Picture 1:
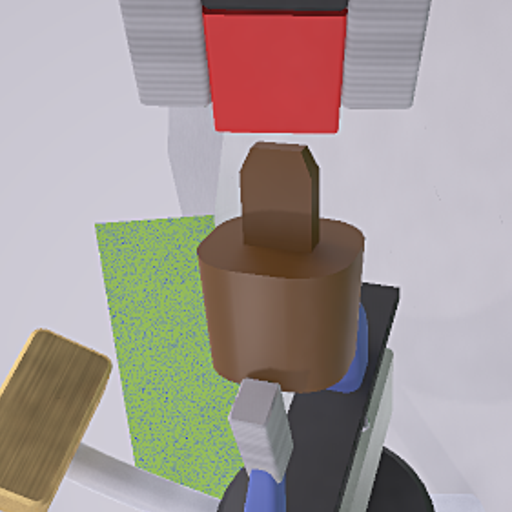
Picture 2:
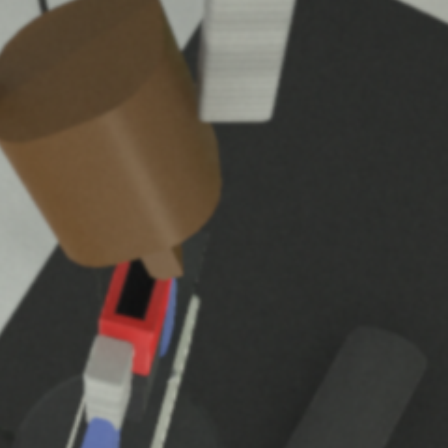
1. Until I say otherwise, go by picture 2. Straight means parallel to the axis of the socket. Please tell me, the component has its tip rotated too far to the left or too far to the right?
Too far to the right.
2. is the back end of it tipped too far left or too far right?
left
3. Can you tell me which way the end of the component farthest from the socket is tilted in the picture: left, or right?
Left
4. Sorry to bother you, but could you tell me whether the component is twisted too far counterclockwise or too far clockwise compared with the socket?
Counterclockwise
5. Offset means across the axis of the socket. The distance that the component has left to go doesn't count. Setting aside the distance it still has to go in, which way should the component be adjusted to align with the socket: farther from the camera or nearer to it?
Farther
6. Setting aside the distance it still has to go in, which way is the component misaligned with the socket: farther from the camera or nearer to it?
Nearer
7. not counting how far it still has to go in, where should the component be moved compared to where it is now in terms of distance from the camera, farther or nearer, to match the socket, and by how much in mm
farther, 0.9 mm
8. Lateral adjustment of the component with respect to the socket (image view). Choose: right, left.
Left
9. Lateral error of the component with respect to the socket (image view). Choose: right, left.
Right
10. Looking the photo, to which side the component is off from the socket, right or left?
Right
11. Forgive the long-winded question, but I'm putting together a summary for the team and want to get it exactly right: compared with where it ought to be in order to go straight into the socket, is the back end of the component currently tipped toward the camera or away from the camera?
Away
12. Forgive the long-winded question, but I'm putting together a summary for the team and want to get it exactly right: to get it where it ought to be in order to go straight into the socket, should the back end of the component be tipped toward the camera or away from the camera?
Toward
